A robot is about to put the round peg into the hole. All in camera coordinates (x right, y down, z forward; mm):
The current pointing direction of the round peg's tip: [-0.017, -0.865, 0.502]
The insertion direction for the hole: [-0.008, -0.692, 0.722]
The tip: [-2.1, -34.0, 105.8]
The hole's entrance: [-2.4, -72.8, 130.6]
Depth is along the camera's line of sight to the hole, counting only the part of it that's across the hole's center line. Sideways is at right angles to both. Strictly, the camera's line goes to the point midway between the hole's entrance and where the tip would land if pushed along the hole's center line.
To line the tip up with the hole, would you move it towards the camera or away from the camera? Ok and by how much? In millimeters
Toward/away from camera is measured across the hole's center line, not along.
Towards, 11 mm

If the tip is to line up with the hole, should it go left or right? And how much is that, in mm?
0 mm

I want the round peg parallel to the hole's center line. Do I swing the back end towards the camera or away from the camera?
Towards

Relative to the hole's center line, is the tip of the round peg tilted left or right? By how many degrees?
Left, 1°
